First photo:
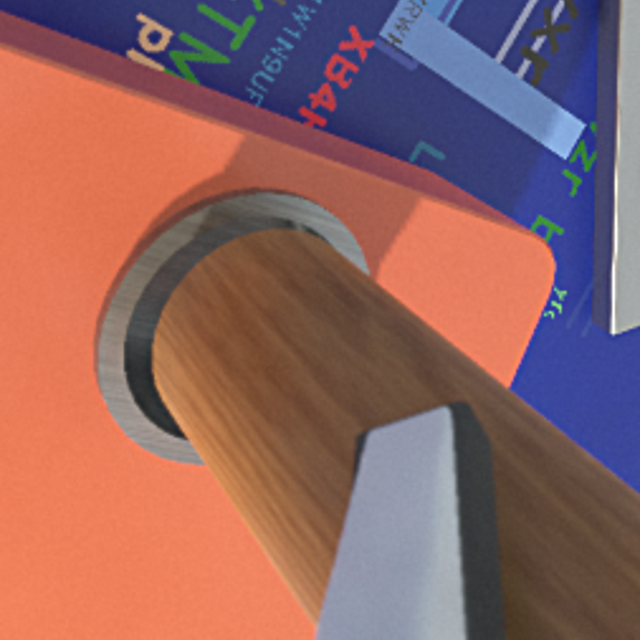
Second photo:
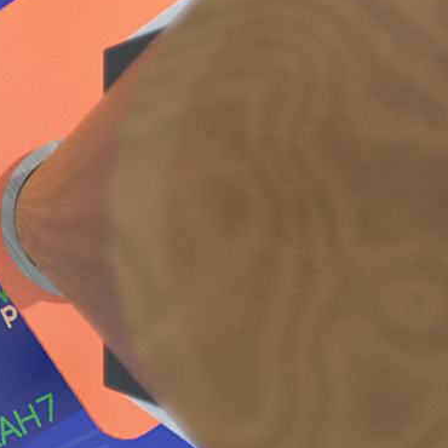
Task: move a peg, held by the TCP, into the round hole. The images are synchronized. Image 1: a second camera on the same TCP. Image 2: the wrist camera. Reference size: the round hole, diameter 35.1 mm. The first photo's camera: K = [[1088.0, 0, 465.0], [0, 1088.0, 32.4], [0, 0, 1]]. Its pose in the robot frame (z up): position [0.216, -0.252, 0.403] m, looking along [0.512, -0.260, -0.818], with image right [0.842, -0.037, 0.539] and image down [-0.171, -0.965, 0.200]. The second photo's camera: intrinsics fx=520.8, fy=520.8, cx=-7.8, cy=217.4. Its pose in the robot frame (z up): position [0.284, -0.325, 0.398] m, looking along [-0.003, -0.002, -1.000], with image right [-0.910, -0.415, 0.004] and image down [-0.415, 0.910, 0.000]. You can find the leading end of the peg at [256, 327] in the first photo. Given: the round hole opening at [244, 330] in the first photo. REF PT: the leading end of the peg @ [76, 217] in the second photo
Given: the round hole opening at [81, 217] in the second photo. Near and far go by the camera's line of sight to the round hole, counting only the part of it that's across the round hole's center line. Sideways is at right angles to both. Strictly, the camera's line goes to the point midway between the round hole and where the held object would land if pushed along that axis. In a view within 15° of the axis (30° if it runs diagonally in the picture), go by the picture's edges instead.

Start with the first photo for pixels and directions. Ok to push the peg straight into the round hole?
No. Move the peg 1.5 mm left. Then slide it straight in.
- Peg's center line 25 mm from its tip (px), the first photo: [331, 409]
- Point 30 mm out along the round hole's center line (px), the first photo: [334, 433]
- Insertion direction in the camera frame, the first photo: [-0.54, -0.20, 0.82]
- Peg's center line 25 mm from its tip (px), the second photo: [96, 217]
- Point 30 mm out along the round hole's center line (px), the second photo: [108, 216]
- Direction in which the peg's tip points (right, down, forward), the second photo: [0.00, 0.00, 1.00]
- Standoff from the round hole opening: 1.3 mm
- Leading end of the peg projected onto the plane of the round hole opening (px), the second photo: [76, 217]
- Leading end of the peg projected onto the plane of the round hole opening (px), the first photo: [252, 323]
